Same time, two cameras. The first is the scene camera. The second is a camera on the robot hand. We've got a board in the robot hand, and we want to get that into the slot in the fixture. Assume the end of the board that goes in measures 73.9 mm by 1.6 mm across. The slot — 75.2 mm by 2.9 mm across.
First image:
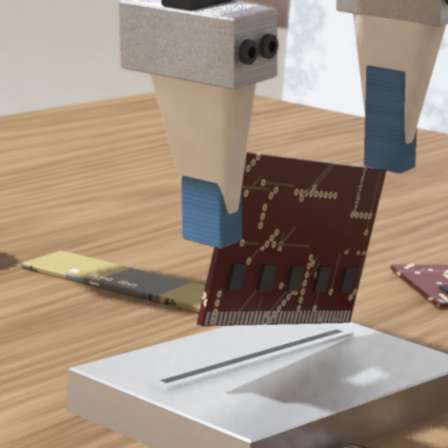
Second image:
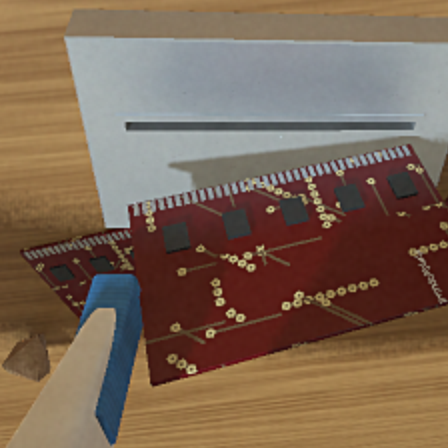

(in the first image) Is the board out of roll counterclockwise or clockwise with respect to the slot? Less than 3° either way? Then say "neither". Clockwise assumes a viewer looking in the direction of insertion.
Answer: Counterclockwise
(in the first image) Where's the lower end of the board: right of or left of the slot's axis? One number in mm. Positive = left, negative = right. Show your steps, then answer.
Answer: Leading end at (278,324), slot at (256,354)
Gap along the axis ≈ 10.9 mm
Pushed straight in, it lands at (274,361)
Its miss has a component of 18.6 px right
Scale that way ≈ 3.55 px/mm
Offset = 18.6 / 3.55 = 5.2 mm
So: -5.2
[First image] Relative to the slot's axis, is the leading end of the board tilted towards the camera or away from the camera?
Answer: Towards
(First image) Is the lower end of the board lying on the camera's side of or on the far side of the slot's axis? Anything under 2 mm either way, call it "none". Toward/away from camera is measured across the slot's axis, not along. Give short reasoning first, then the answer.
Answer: The first image: leading end at (278,324), slot at (256,354)
The second image: leading end at (275,174), slot at (274,126)
Let g be the gap along the axis, d the offset away from the first image's camera, and s the offset to the right in the first image
s ≈ 5.2 mm
In the first image it looks 8.9 mm out along the axis: 0.95 g + 0.32 d = 8.9
In the second image it looks -0.6 mm across the axis (right is positive): 0.83 d + 0.56 s = -0.6
Solving: g = 10.8 mm, d = -4.2 mm
So: Camera's side
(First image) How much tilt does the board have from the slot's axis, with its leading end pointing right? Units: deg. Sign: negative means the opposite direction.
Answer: -8
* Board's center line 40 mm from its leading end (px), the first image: (310,184)
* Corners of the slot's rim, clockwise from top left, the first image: (160,380), (335,329), (343,331), (167,383)
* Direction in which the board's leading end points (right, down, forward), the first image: [-0.23, 0.96, 0.14]
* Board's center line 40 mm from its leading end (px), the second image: (323,308)
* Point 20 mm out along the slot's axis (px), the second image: (278,181)
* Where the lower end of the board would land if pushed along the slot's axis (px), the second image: (273,145)
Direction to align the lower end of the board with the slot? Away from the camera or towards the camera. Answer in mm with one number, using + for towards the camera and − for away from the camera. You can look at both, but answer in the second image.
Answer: 6.8
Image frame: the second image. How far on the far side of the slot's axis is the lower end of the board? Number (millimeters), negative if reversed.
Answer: 6.8
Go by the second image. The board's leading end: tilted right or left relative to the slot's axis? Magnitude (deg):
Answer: Left, 11°
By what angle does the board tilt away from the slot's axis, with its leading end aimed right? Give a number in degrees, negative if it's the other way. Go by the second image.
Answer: -11
